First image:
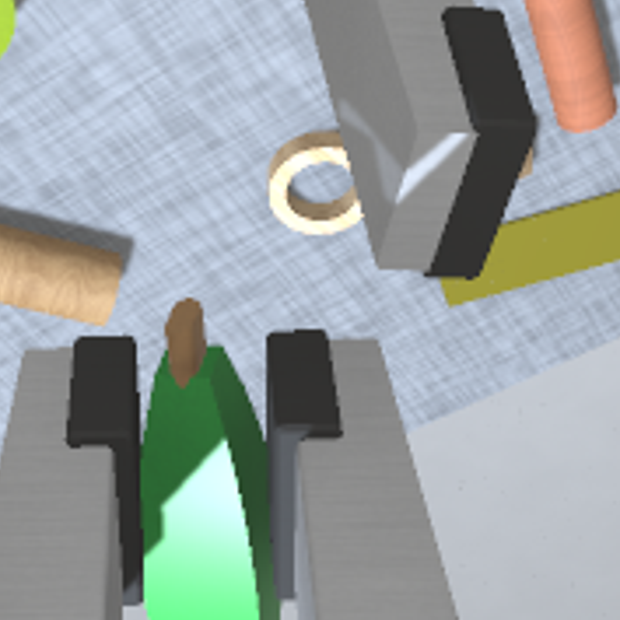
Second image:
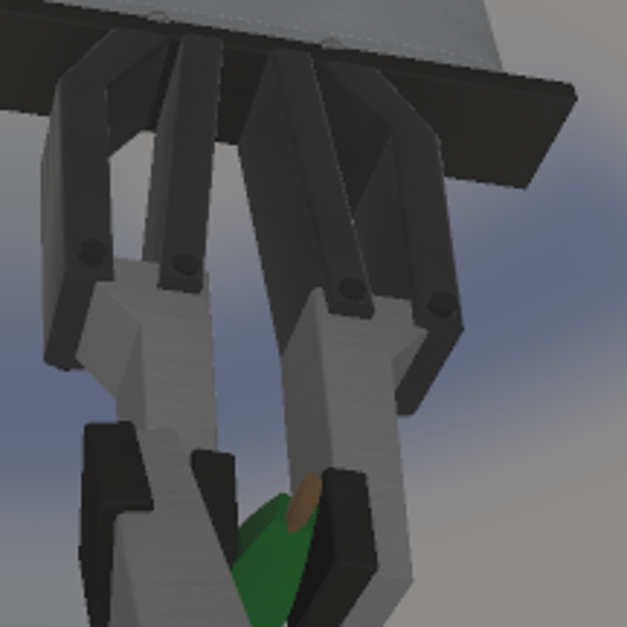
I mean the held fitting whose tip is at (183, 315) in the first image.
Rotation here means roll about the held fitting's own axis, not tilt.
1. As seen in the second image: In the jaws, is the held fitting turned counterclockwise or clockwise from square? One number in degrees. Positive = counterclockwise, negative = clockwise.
-15

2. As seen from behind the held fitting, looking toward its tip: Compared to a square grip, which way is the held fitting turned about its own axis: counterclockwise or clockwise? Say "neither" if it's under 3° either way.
Counterclockwise

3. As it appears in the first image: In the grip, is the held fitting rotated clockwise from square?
Yes

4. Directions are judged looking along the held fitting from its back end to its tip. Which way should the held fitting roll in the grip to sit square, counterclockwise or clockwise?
Clockwise
